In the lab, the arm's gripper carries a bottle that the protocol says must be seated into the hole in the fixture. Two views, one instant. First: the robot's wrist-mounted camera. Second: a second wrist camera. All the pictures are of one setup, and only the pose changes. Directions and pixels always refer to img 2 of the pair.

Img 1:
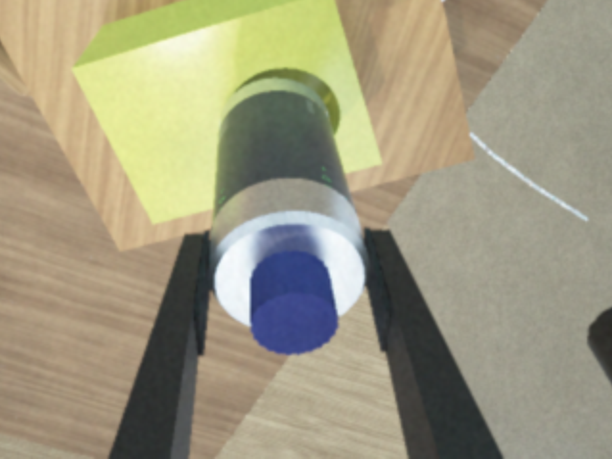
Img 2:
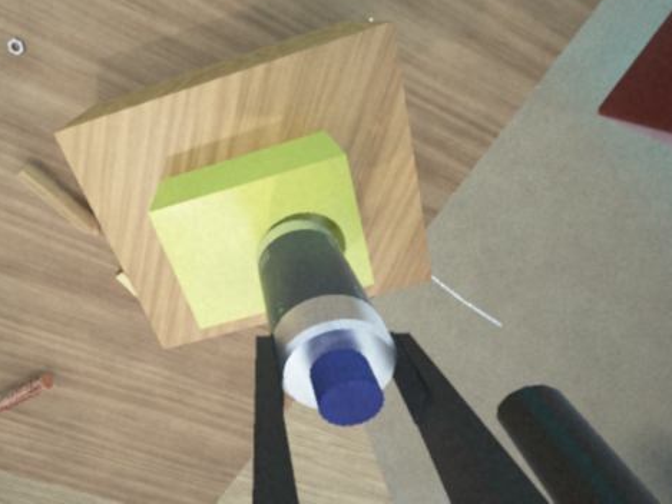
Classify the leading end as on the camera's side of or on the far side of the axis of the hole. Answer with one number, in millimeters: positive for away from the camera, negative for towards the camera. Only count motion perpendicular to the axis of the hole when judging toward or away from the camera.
0.7

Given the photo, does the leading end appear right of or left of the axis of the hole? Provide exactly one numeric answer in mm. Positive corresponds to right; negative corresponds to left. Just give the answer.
-4.2

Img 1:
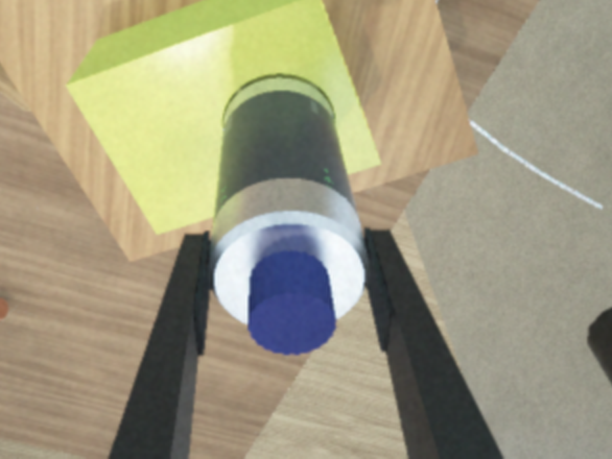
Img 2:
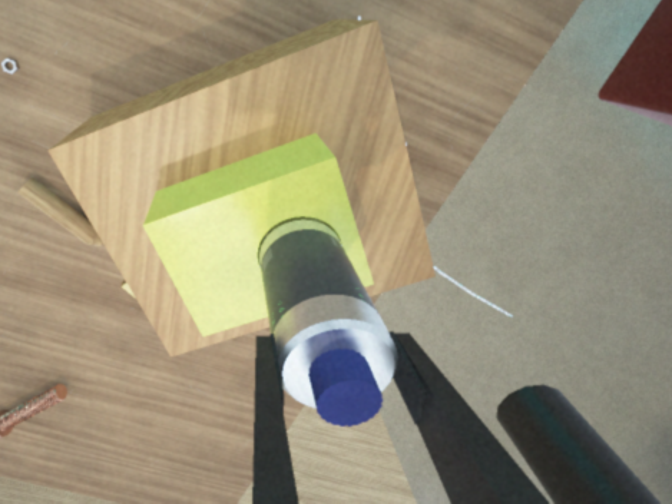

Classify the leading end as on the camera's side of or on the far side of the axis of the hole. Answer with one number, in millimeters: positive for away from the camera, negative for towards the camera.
0.0

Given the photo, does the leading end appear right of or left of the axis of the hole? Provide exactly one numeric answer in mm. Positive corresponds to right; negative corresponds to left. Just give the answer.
0.0
